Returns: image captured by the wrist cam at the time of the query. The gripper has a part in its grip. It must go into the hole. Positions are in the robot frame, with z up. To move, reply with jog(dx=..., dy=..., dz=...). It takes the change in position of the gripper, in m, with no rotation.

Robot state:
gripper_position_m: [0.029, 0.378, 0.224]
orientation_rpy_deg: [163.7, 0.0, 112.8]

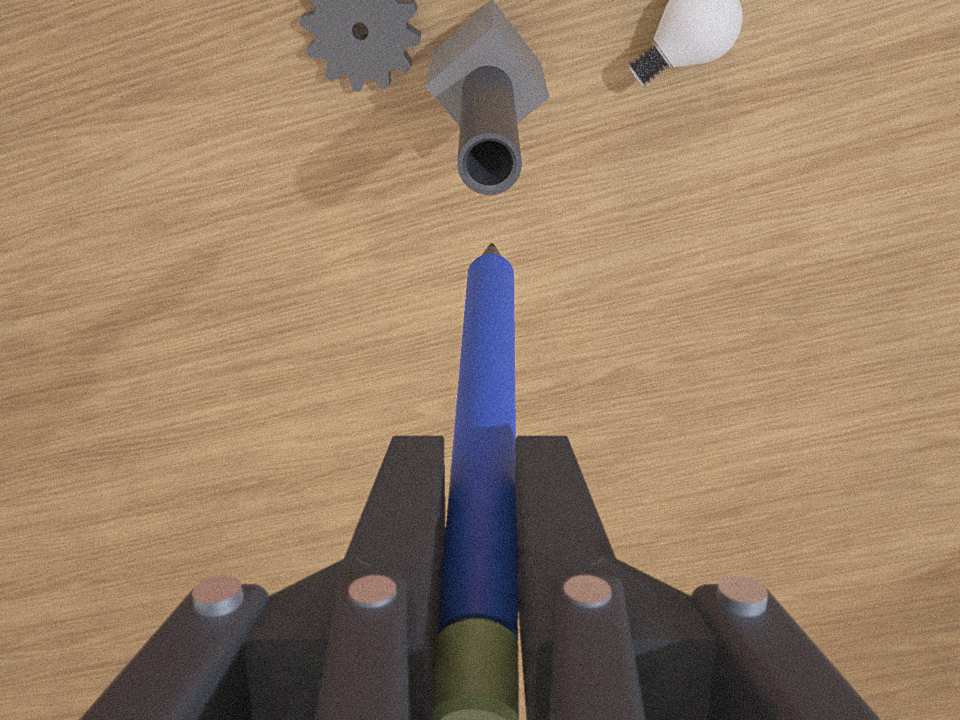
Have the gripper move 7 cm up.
jog(dx=0.000, dy=0.000, dz=0.070)
